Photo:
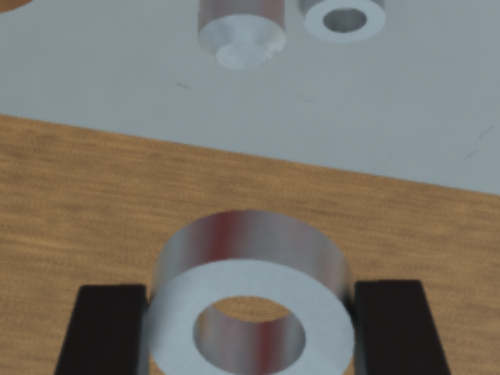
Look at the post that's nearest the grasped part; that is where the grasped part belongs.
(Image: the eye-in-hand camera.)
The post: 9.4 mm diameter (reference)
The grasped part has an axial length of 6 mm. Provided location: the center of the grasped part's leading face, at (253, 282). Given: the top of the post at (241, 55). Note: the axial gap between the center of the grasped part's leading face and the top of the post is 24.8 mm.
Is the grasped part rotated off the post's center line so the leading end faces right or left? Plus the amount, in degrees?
4° right
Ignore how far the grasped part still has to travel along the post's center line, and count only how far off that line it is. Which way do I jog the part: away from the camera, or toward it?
away
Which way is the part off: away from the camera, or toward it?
toward
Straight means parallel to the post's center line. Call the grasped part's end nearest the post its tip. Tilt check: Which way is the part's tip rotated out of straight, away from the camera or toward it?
The tip is rotated 19° away from the camera.
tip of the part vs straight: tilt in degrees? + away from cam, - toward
+19°
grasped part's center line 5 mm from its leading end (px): (249, 328)
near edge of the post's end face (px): (241, 41)
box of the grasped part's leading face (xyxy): [153, 207, 354, 353]
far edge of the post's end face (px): (242, 69)
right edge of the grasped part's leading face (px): (354, 287)
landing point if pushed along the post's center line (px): (250, 48)
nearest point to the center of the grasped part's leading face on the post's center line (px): (243, 289)
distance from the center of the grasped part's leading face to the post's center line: 1.8 mm
